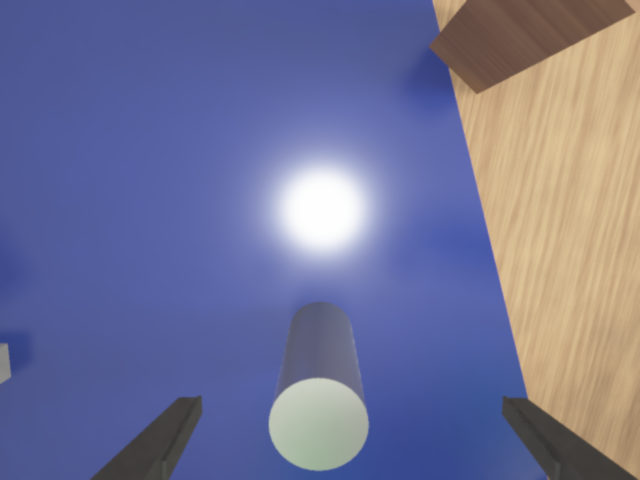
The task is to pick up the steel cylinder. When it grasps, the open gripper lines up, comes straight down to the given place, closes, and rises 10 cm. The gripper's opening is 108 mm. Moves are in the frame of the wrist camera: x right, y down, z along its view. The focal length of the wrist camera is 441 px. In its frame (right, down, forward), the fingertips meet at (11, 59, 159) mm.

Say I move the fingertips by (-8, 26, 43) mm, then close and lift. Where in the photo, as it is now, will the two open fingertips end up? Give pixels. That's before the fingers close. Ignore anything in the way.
(210, 425) and (445, 426)

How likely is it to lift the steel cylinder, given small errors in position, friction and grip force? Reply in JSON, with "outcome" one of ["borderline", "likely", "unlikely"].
{"outcome": "unlikely"}

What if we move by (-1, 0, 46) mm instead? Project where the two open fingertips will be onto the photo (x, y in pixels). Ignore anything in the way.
(227, 366) and (459, 366)
